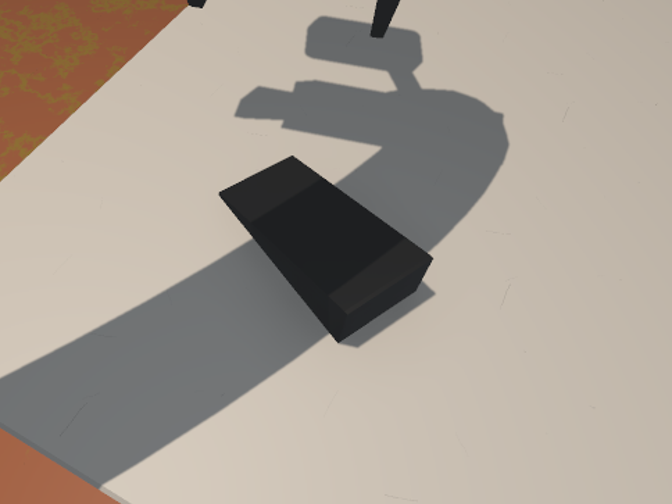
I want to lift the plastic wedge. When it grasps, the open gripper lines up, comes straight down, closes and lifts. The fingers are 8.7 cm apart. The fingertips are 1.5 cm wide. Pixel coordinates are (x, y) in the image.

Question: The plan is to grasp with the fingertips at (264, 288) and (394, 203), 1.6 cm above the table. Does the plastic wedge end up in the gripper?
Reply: Yes.
